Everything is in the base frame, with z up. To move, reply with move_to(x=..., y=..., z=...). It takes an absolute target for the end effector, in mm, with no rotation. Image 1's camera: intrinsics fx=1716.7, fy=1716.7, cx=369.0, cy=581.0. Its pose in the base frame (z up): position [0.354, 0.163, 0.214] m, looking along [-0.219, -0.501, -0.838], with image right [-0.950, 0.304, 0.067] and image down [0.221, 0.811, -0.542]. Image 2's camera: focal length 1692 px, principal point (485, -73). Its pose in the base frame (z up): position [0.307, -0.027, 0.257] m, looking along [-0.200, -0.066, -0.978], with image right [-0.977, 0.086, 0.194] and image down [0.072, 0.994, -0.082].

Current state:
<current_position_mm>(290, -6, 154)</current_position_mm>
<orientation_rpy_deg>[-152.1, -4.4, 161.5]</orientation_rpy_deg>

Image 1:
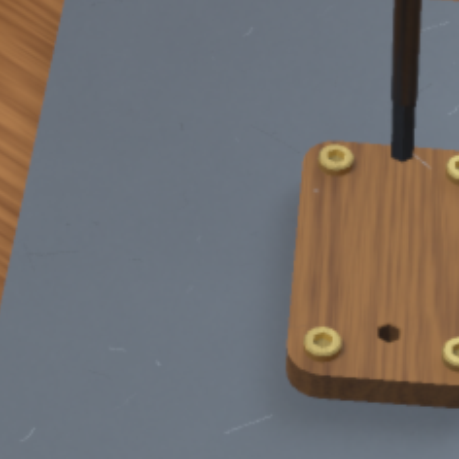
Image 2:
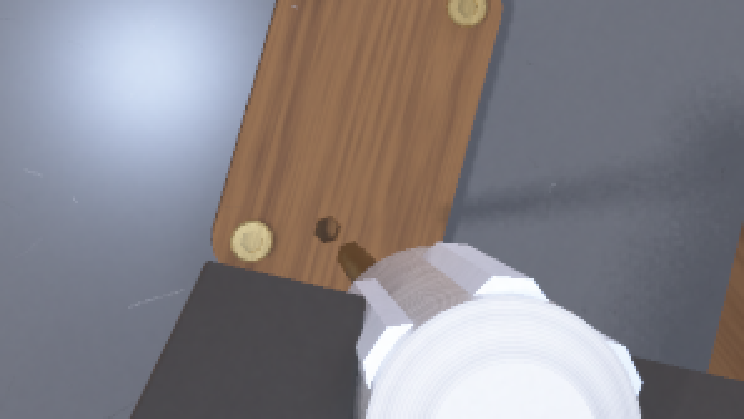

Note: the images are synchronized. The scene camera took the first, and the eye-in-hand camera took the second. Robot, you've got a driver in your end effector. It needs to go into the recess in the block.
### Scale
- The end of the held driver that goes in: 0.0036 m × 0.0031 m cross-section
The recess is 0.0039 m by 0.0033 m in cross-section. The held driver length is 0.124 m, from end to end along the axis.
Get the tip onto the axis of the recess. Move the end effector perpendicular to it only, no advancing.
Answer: move_to(x=289, y=-6, z=154)
